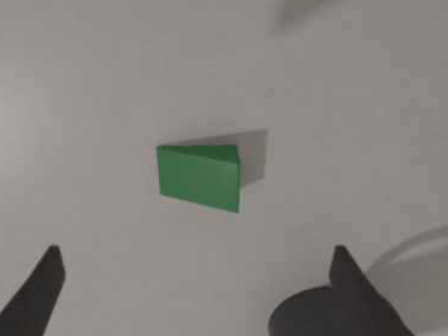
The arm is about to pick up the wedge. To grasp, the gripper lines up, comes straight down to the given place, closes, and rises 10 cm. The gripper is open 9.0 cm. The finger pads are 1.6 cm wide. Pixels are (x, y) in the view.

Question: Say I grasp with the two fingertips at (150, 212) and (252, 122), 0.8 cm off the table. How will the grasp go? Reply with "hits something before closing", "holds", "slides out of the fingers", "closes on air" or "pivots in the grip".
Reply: slides out of the fingers
